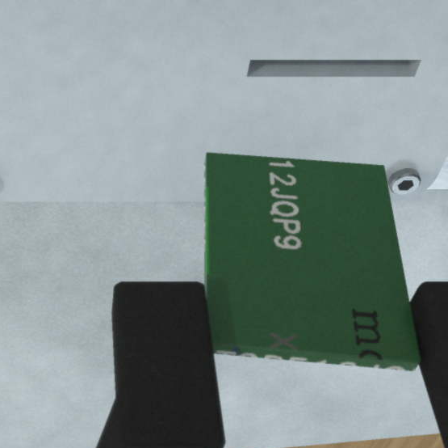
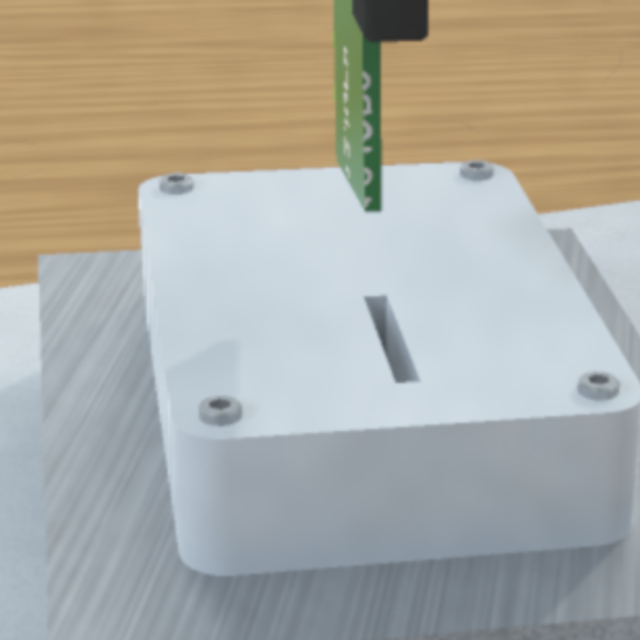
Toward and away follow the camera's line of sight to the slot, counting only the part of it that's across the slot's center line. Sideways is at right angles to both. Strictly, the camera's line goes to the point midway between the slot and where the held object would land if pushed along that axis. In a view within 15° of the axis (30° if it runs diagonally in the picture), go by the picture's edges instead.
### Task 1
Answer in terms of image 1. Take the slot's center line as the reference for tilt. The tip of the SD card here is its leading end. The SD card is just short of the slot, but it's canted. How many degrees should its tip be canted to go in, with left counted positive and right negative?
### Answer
+5.5°
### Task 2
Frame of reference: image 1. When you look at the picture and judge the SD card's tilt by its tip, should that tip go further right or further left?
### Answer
The tip should go further left.
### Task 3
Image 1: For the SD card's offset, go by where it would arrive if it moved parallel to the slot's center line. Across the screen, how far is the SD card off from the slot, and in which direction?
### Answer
8.6 mm to the left
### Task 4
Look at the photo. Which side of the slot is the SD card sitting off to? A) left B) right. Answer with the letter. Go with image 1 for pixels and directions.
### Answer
A
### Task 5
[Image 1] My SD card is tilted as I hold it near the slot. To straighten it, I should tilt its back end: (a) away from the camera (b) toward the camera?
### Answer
a
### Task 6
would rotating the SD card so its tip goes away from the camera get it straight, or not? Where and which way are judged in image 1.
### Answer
no
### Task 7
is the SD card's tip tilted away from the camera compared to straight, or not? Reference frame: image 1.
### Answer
yes
